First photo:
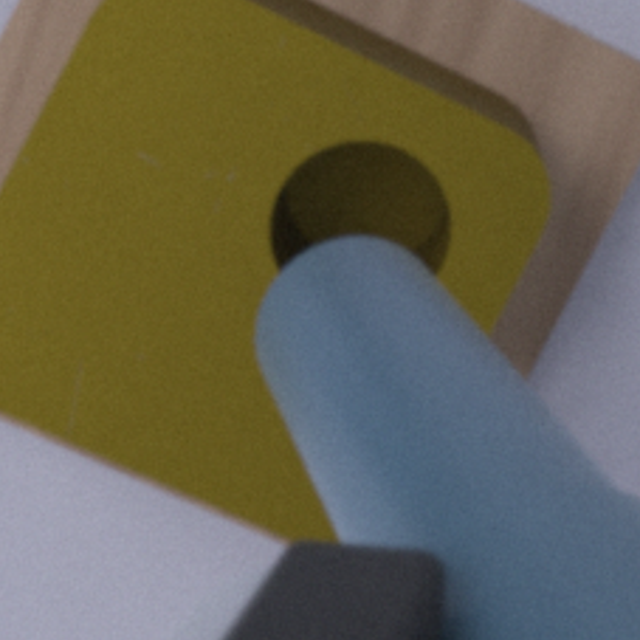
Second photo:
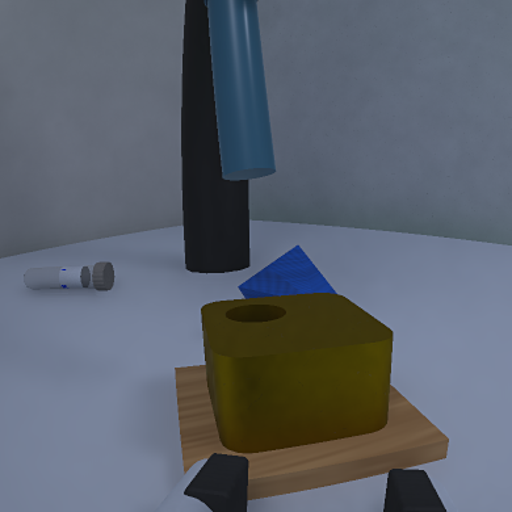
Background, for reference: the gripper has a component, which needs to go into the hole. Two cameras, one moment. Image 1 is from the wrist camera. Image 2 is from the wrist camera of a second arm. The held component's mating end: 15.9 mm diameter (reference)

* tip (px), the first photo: (351, 329)
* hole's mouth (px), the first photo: (361, 229)
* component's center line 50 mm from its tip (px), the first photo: (505, 563)
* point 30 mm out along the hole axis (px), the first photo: (349, 298)
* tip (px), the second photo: (249, 174)
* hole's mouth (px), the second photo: (255, 312)
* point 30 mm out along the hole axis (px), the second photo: (252, 216)
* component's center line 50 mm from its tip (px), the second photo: (234, 27)
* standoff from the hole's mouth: 43 mm
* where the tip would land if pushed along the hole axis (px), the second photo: (252, 312)
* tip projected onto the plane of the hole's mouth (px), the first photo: (368, 224)
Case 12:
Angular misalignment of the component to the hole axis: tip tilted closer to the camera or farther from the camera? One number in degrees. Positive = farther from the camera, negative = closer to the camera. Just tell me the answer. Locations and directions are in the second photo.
-11
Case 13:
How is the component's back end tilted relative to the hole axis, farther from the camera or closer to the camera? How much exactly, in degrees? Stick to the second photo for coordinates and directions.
farther, 11°
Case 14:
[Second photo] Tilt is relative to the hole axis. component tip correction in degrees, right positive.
-6
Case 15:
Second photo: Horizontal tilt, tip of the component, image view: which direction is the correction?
Left
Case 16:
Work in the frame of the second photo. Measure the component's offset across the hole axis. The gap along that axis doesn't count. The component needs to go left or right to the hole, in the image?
Right
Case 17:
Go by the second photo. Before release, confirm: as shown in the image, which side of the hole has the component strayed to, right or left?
Left
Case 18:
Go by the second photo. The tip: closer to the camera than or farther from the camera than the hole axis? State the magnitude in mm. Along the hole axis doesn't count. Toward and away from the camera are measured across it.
0 mm
